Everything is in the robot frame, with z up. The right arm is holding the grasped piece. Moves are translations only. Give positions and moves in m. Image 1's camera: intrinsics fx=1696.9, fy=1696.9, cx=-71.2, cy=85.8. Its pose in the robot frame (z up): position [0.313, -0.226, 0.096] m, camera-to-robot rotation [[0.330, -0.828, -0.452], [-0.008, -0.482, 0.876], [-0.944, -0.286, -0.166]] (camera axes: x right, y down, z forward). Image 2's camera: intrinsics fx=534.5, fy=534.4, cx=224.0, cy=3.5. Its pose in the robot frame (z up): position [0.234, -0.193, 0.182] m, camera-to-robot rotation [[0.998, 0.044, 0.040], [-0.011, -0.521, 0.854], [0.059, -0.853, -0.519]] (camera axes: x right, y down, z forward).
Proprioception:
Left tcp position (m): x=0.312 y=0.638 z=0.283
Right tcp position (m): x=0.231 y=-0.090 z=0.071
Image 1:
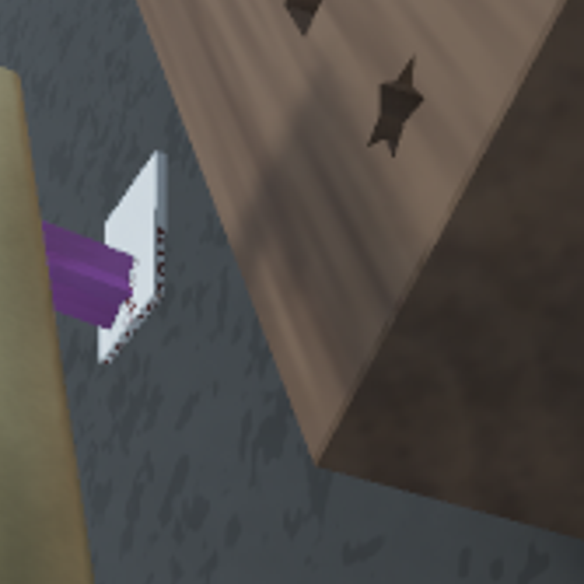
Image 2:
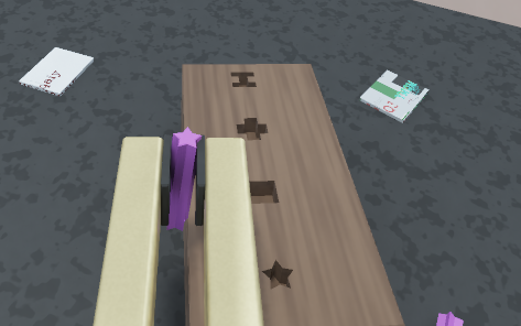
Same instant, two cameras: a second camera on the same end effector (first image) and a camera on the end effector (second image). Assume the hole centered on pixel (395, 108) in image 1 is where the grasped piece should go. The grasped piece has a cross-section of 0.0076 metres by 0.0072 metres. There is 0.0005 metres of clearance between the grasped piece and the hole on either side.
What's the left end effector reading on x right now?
0.312 m

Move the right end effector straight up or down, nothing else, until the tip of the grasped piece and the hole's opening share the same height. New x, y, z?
x=0.231 y=-0.090 z=0.059

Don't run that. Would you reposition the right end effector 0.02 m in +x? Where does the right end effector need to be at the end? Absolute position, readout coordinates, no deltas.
x=0.251 y=-0.090 z=0.071
